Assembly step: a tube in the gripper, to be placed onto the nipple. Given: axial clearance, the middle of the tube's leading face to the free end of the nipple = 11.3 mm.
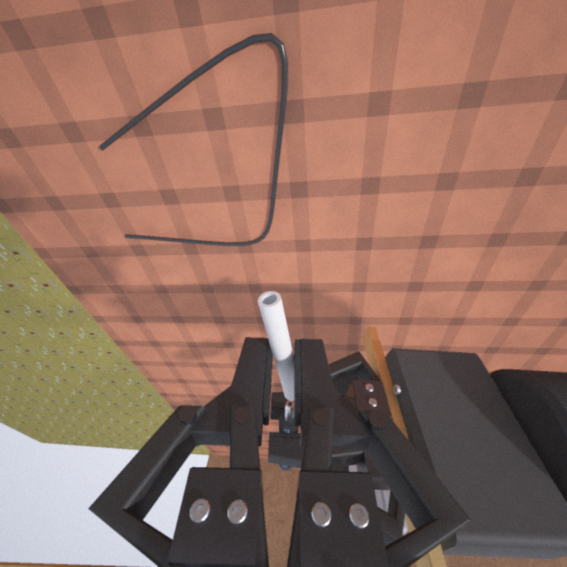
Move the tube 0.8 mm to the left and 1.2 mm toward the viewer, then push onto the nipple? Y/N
No. That move goes the wrong way. Tilt the tube's tail end 9.6 degrees to the right, pivoting on its leading end. Move the tube 0.8 mm to the left and 1.2 mm away from the viewer. Then guide it straight on.
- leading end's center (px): [292, 393]
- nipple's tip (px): [290, 403]
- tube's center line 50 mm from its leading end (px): [271, 306]
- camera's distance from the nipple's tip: 13.7 cm
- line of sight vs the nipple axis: 27.4 degrees
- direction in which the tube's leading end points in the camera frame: [0.15, 0.76, 0.63]
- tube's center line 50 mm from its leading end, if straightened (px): [298, 306]
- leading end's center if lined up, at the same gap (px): [290, 390]
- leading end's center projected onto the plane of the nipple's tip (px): [291, 406]
